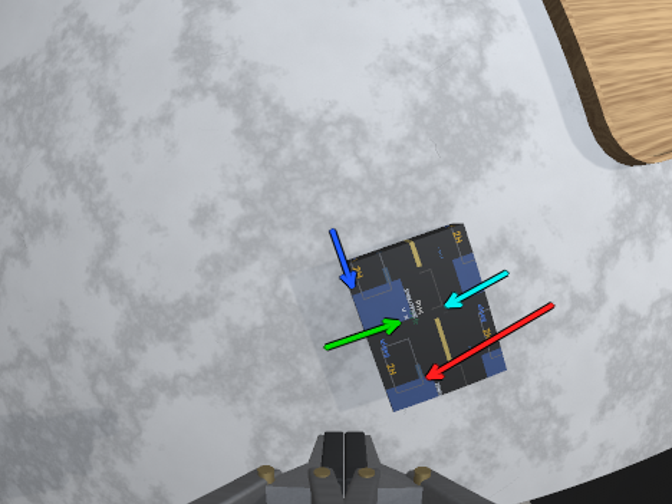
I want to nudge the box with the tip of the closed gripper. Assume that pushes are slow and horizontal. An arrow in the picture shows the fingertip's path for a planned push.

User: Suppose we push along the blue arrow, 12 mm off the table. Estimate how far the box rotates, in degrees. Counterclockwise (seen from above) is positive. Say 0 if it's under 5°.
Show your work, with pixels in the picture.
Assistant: The push goes from [332, 231] to [352, 285].
In the picture, it goes mostly down.
The center of mass is at [424, 316].
The push's line passes left of the center of mass.
Pushing down, left of the center of mass, turns it counterclockwise.
Answer: 14
